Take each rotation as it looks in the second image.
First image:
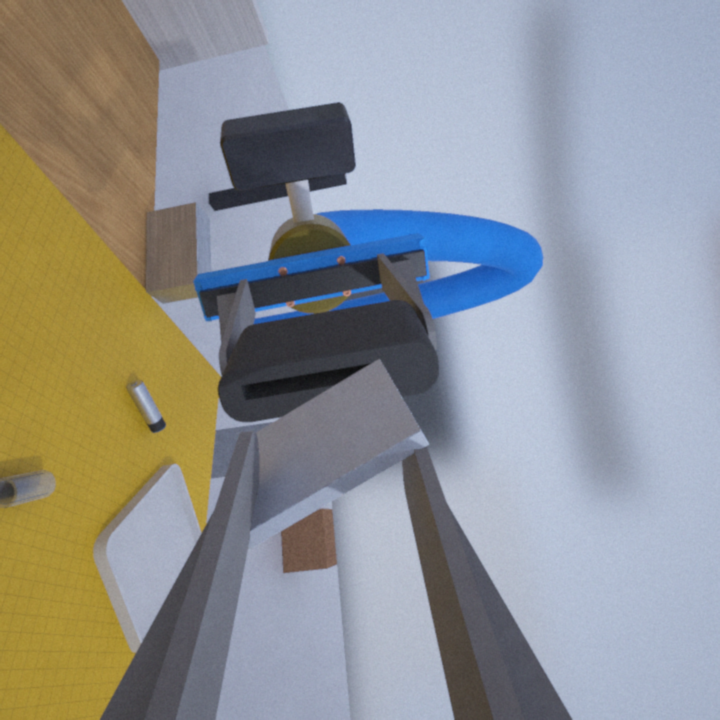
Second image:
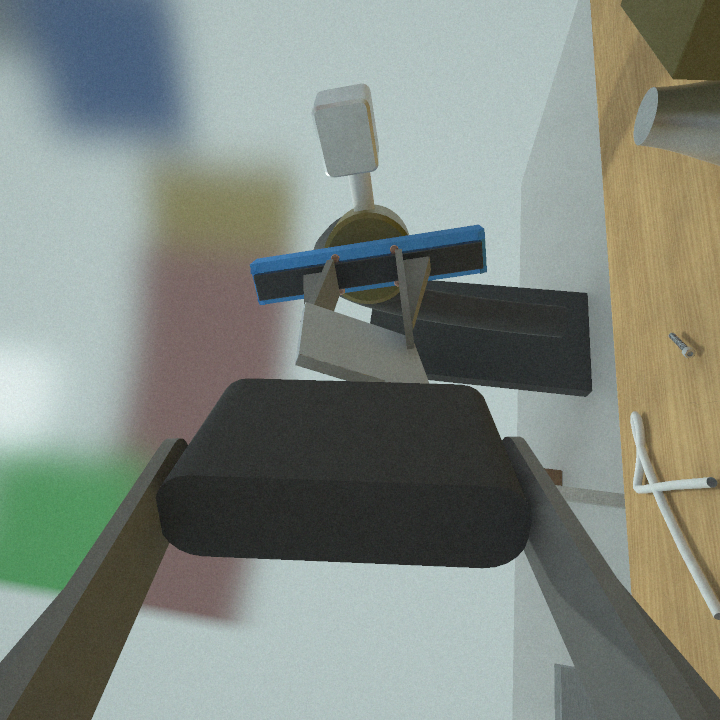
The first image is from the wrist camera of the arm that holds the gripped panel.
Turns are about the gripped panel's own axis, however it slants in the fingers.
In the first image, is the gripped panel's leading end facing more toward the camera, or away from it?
Away
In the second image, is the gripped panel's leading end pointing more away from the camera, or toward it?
Toward
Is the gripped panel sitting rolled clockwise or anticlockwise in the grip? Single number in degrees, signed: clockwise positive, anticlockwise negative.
30
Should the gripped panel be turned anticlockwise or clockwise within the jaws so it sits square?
Anticlockwise
